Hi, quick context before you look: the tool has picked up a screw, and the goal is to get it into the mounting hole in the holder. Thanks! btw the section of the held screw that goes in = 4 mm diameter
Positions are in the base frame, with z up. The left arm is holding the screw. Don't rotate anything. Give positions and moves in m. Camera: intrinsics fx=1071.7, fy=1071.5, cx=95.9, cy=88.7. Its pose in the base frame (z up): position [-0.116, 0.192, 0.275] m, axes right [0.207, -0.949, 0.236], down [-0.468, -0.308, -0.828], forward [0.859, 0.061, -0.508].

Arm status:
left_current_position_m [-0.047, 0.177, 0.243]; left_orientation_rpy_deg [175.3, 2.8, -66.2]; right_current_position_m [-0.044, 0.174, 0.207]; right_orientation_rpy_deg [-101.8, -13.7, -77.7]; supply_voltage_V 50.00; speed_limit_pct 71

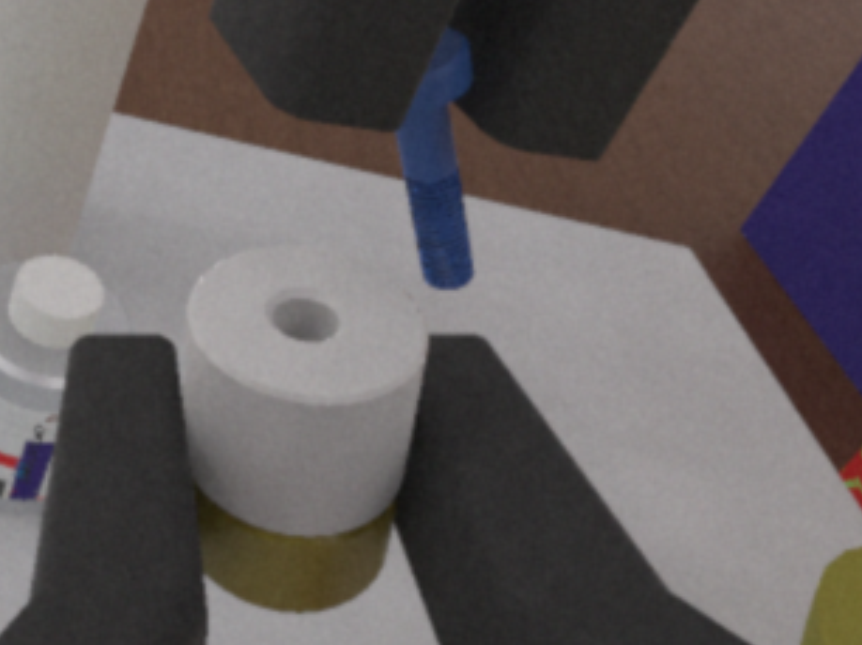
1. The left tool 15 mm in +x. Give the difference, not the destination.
[0.015, 0.000, 0.000]

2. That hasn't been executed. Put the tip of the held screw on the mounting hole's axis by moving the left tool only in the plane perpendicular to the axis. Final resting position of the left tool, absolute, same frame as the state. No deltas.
[-0.052, 0.187, 0.240]

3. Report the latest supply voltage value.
50.00 V
